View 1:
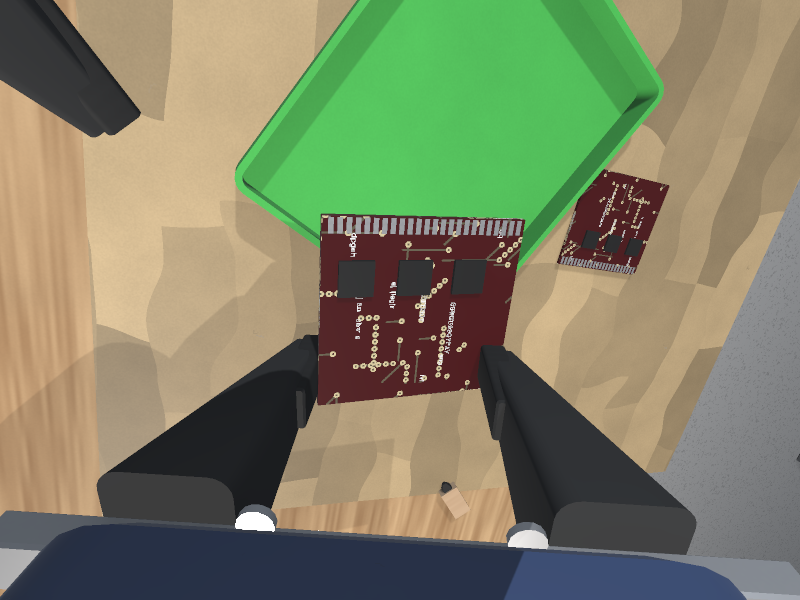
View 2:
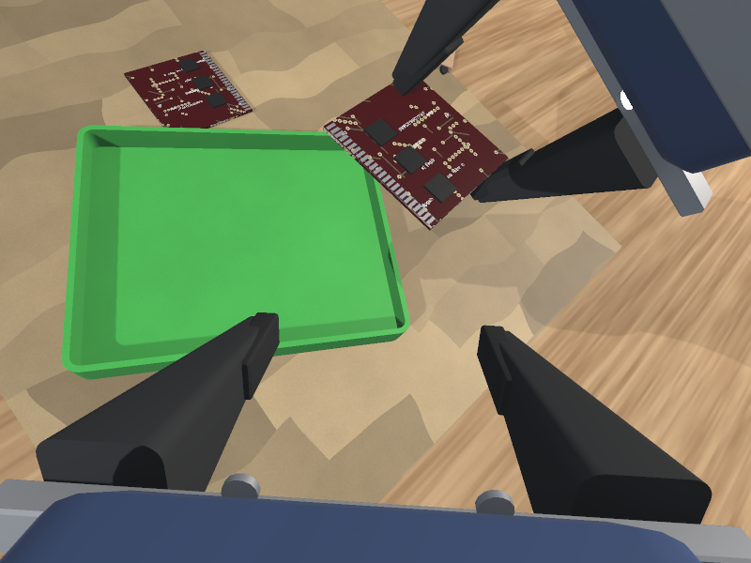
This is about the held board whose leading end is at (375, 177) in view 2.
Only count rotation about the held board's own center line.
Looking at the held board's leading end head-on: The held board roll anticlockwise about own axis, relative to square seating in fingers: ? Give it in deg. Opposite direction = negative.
20
